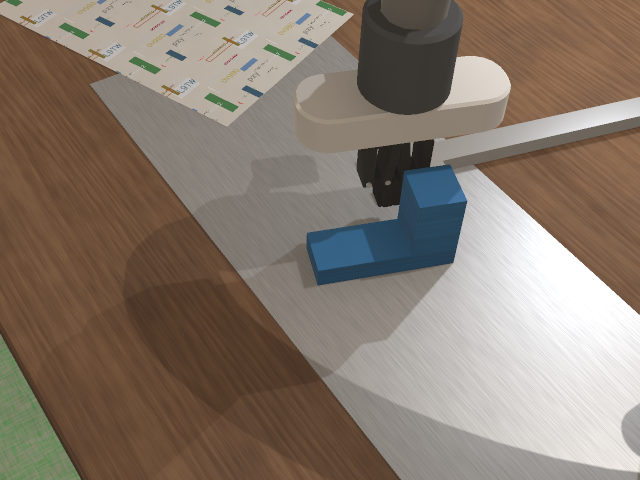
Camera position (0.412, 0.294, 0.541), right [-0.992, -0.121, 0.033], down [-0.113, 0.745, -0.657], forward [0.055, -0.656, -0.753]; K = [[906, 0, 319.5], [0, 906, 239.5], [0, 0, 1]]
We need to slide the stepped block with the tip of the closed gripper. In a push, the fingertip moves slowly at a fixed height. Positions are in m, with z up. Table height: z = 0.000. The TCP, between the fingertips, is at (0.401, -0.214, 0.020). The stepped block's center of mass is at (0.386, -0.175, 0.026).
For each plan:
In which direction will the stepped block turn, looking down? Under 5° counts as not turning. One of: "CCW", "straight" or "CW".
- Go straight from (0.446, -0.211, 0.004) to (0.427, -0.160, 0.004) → CCW
